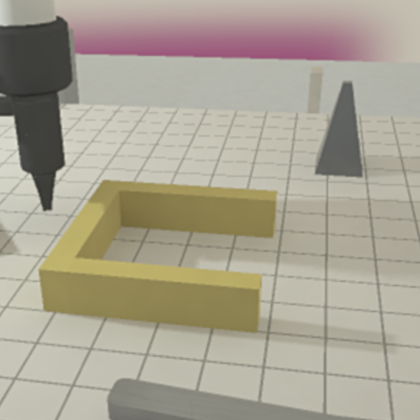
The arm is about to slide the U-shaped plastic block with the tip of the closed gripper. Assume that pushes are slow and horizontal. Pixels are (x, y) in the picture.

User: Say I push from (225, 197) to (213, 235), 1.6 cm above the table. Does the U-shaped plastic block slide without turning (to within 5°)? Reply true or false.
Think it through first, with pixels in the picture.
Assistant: In the picture, it goes mostly down.
The center of mass is at (146, 244).
The push's line passes right of the center of mass.
Pushing down, right of the center of mass, turns it clockwise.
Answer: false
